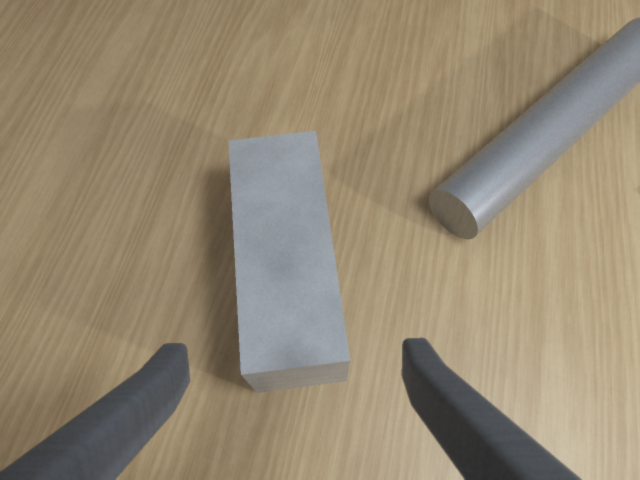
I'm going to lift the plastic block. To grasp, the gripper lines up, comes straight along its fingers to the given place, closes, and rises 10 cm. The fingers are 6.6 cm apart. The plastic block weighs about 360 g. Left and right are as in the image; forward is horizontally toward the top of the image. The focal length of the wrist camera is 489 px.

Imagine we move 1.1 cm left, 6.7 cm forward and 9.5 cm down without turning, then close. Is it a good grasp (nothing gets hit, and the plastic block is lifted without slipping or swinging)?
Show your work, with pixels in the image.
Open fingertips: (229, 275) and (350, 272)
Their height above the table: 4.1 cm
Way in: clear.
The fingers overlap it by 2.8 cm from their tips.
Width at the pads: 5.2 cm
Once gripped, the pads press on it about 5° from head-on.
Weight: about 360 g
Center of mass: (287, 259)
The pads can hold that.
Answer: Yes

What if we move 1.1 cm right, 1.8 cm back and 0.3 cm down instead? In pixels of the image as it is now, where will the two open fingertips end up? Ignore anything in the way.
(221, 427) and (442, 423)

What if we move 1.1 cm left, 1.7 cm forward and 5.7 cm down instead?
(201, 351) and (355, 348)

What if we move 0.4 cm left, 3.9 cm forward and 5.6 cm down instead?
(222, 302) and (370, 298)

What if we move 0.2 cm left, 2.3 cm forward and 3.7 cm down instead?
(213, 326) and (379, 322)
